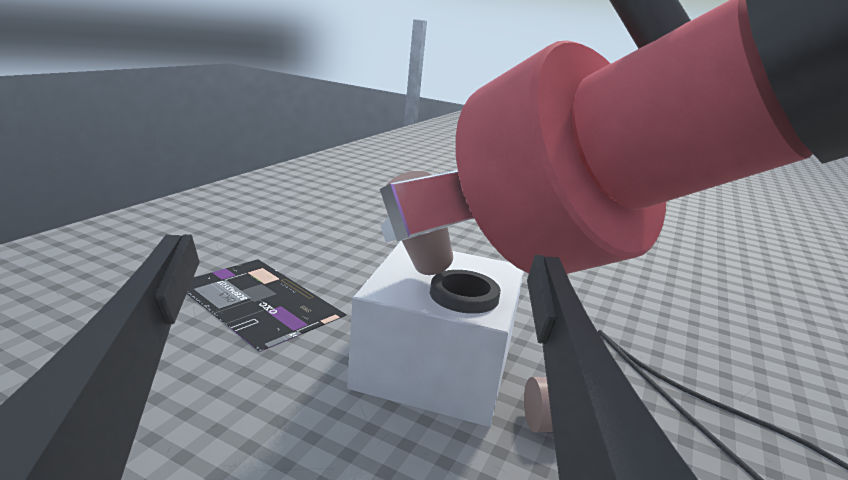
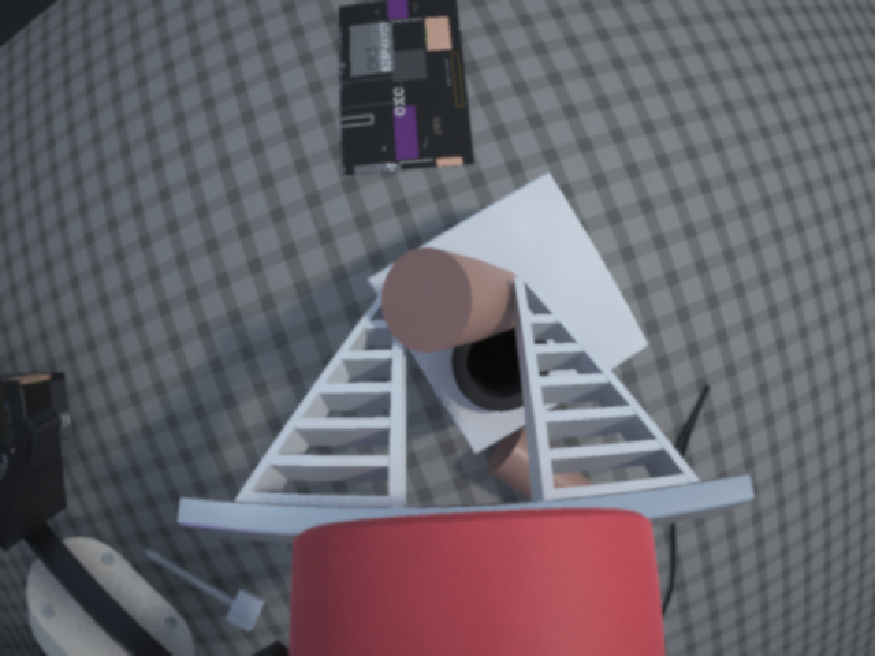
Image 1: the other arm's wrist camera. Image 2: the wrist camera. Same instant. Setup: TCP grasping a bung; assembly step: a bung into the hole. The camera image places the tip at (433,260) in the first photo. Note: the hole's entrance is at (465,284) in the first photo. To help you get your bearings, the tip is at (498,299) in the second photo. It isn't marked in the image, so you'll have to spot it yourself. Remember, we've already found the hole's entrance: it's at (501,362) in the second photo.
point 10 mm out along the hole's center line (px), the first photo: (469,263)
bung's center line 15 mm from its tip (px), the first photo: (425,235)
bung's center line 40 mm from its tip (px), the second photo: (427,299)
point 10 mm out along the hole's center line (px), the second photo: (506,367)
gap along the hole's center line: 4 mm
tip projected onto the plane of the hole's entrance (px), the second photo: (496,300)
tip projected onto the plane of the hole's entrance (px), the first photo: (432,269)
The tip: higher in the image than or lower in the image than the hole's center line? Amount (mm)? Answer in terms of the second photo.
higher, 19 mm
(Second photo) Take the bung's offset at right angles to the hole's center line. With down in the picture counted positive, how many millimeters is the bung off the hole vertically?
-19 mm
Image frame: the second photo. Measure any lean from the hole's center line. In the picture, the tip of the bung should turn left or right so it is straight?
left
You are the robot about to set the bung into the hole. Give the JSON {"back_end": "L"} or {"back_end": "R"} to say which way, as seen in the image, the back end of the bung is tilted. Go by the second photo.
{"back_end": "L"}
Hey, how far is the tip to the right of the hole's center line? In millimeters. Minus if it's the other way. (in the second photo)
-2
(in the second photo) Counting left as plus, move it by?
-2 mm
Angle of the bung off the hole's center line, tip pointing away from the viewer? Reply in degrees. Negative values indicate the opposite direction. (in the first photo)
23
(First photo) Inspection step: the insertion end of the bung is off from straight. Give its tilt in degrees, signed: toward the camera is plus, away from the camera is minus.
-23°
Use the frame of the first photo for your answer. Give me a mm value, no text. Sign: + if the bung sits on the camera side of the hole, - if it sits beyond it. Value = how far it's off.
-11
